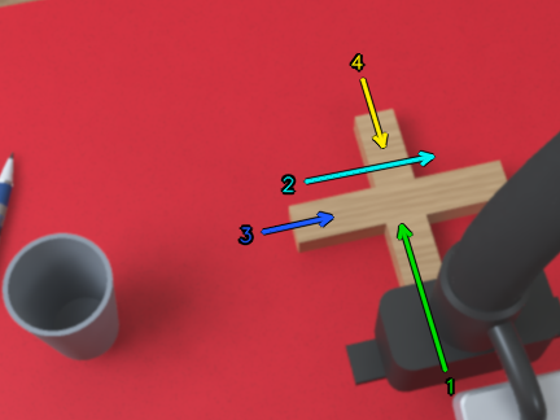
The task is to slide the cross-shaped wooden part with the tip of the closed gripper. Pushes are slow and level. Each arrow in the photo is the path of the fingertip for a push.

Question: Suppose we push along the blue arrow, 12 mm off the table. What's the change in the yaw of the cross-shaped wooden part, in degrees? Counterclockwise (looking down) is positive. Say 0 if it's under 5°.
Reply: 0
